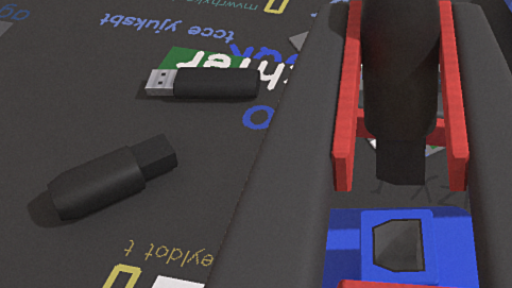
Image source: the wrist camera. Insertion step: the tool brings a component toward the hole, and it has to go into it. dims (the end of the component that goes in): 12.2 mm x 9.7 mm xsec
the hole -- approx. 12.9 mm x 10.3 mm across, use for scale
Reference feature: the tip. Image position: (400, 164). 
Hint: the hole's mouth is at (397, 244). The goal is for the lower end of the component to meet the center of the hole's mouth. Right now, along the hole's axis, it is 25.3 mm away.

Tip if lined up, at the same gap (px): (401, 169)
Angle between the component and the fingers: 90 deg
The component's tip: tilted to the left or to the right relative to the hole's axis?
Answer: Right
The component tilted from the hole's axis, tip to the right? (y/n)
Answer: Yes
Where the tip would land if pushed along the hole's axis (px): (397, 240)
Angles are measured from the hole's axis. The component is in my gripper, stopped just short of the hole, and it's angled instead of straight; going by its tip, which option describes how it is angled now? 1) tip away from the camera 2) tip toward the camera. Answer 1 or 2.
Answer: 2
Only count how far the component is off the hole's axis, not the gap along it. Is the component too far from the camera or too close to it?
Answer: Too far from the camera, by 1 mm.
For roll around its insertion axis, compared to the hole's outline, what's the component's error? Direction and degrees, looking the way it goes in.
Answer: Clockwise 3°
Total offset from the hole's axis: 1 mm
